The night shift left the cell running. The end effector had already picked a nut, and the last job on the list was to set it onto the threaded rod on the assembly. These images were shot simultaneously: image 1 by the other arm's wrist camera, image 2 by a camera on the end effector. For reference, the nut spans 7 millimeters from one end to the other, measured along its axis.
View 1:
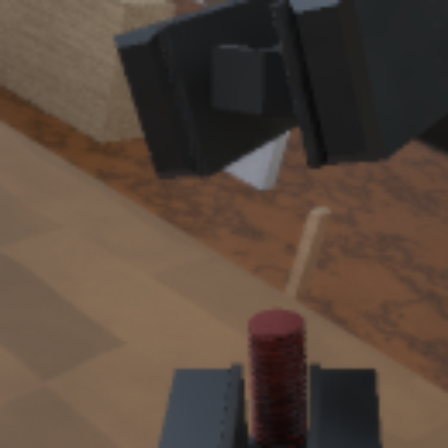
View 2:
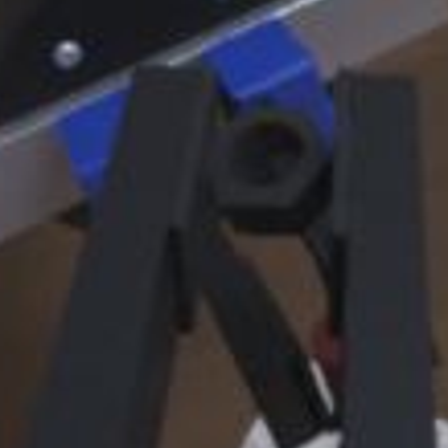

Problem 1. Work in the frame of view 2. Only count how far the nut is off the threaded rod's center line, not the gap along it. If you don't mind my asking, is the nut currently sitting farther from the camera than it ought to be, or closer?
farther
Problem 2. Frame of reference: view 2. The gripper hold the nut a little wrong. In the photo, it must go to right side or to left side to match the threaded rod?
Right side
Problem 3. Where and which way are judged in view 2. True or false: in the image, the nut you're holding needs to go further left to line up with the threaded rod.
False
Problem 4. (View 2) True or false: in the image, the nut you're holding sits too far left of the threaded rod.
True
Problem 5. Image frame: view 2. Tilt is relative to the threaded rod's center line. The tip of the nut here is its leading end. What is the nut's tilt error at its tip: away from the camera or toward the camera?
The tip is off by 8.3° away from the camera.
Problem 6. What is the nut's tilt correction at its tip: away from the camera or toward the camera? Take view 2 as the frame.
The tip needs 8.3° toward the camera.
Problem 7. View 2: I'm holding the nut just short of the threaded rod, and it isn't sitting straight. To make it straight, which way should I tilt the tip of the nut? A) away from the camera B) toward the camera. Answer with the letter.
B
